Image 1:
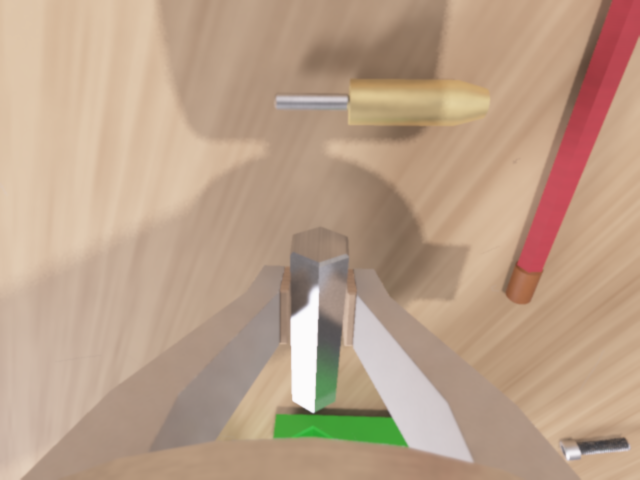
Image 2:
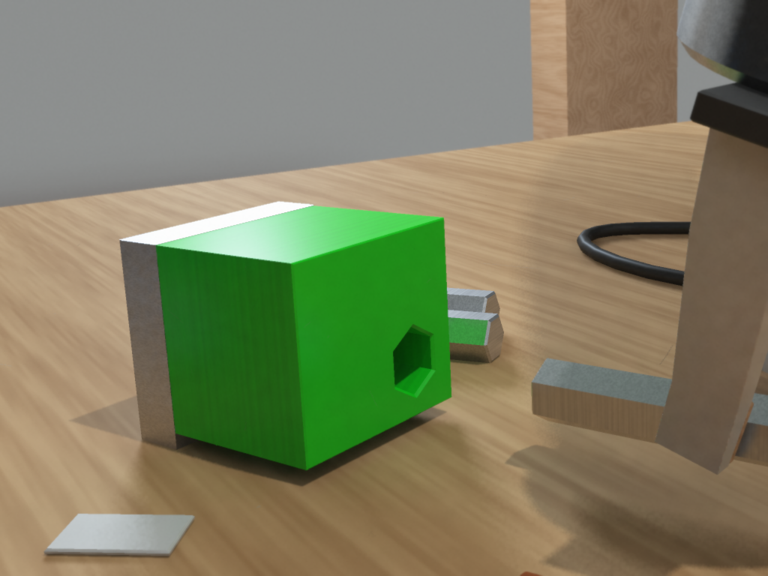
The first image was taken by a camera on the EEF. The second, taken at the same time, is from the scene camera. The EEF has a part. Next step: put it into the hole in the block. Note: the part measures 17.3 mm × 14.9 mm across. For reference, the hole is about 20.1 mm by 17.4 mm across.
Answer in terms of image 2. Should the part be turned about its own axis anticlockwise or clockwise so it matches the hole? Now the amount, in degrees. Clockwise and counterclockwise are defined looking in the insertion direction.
0°
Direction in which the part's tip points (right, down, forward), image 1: [-0.04, 0.79, 0.61]
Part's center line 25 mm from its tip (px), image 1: [316, 346]
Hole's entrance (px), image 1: [312, 450]
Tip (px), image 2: [545, 389]
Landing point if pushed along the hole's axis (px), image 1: [312, 448]
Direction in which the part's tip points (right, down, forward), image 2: [-0.78, -0.11, 0.62]
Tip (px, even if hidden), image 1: [314, 391]
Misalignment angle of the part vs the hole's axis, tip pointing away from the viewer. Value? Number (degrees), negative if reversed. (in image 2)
0
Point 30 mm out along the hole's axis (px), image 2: [504, 378]
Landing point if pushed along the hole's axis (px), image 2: [414, 364]
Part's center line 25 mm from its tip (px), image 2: [633, 405]
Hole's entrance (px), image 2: [414, 361]
